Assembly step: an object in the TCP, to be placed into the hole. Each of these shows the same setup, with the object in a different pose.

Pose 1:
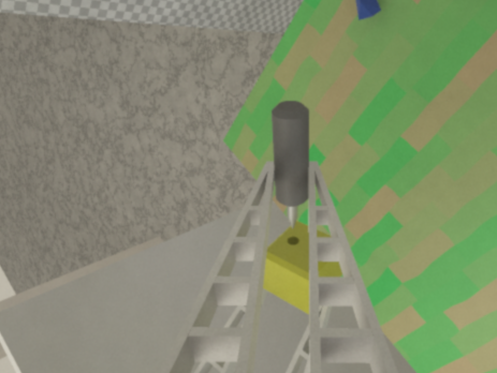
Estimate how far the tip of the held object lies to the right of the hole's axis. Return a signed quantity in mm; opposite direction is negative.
0
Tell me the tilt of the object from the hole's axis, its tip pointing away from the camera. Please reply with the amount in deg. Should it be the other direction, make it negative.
0
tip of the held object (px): (292, 228)
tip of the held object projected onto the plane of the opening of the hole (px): (293, 240)
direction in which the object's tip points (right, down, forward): [0.01, 0.84, 0.55]

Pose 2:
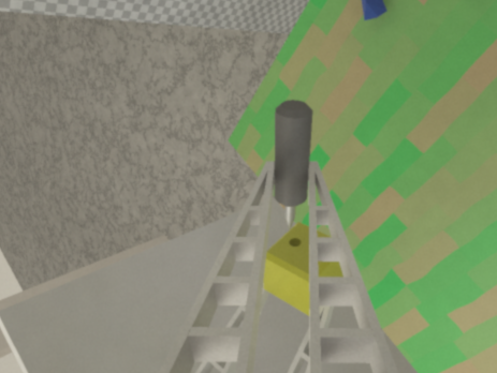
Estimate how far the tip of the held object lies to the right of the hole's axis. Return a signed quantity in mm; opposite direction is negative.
-2
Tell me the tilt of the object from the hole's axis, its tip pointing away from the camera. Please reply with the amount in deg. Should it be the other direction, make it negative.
-1
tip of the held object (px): (289, 228)
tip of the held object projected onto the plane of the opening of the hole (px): (289, 242)
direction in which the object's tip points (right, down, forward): [-0.04, 0.85, 0.53]

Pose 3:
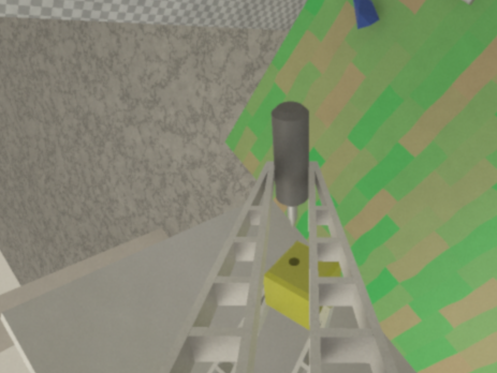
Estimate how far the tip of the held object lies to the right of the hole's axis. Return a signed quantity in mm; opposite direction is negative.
0
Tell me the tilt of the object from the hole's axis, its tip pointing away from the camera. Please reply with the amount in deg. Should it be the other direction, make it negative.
0
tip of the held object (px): (293, 227)
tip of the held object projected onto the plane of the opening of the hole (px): (294, 267)
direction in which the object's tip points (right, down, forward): [0.01, 0.82, 0.57]

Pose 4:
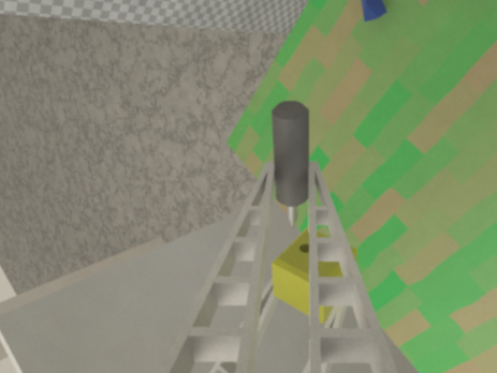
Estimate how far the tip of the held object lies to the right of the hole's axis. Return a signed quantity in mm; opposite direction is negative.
-5
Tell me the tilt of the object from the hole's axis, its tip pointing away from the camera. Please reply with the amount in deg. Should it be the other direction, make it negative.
0
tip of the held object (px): (292, 228)
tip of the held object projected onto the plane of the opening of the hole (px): (293, 242)
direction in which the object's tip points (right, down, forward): [0.01, 0.84, 0.55]

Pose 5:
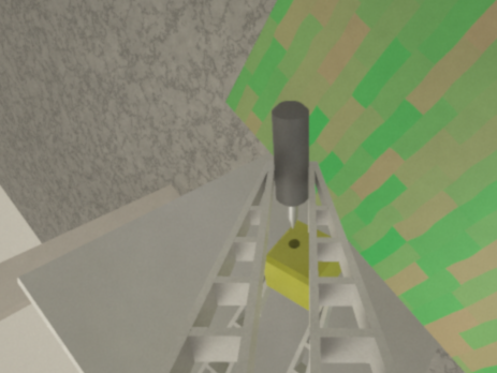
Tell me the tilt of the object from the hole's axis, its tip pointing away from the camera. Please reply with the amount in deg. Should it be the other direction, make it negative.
-8
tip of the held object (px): (292, 228)
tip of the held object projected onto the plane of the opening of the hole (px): (294, 245)
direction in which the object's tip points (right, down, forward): [0.01, 0.84, 0.55]

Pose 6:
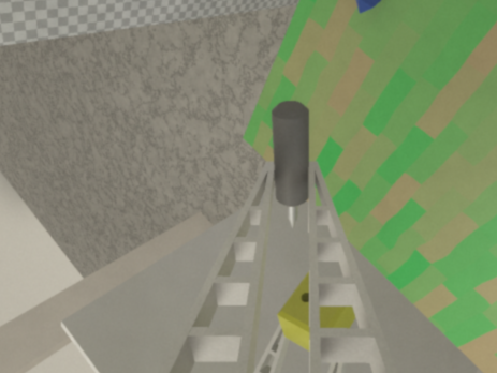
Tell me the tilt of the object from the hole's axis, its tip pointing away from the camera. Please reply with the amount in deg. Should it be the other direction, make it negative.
-5
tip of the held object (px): (292, 228)
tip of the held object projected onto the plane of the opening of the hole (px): (306, 283)
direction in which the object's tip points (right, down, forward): [0.01, 0.84, 0.55]

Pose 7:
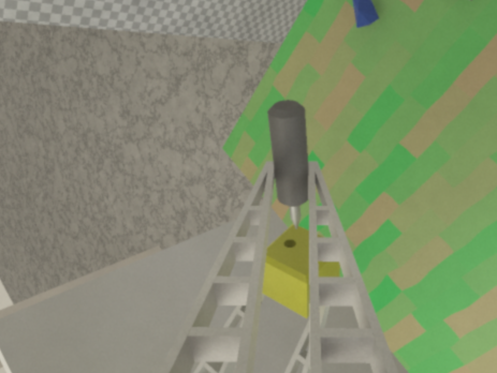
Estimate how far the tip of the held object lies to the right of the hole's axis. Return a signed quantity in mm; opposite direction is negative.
3
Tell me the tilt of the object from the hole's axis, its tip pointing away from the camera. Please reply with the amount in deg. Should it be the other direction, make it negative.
0
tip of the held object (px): (296, 228)
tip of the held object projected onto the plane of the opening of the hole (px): (296, 242)
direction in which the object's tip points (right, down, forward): [0.06, 0.85, 0.53]

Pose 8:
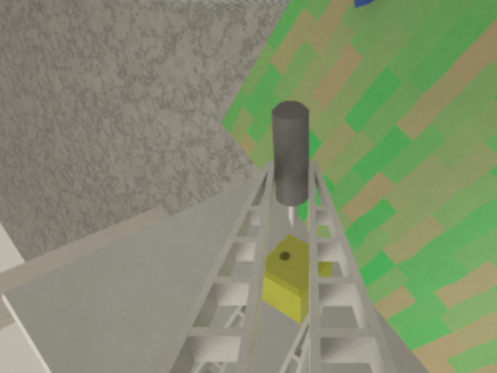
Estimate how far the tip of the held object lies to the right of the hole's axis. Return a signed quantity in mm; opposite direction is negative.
4
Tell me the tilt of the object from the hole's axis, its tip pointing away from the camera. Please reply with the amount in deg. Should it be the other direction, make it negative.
-5
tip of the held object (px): (292, 228)
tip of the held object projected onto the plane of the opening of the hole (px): (293, 262)
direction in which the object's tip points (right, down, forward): [0.01, 0.84, 0.55]
